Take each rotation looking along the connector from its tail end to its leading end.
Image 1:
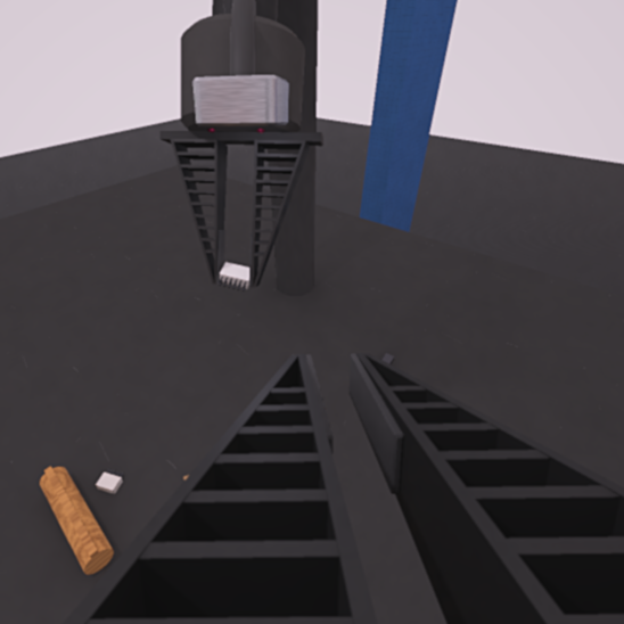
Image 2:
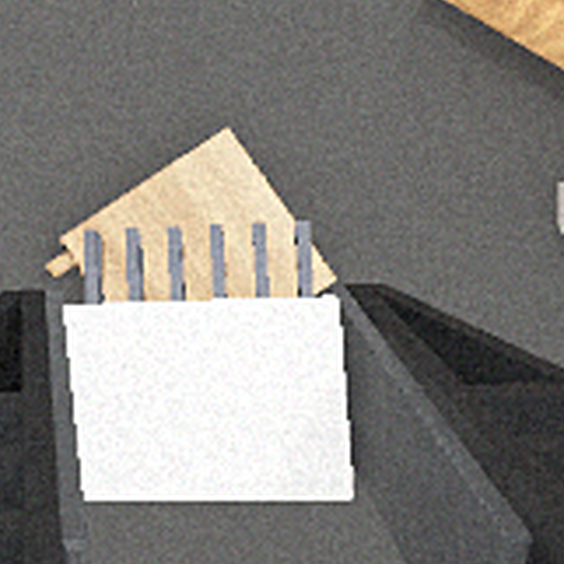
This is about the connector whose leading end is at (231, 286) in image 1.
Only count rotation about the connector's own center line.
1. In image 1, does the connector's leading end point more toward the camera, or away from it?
toward
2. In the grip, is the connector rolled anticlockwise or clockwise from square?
anticlockwise
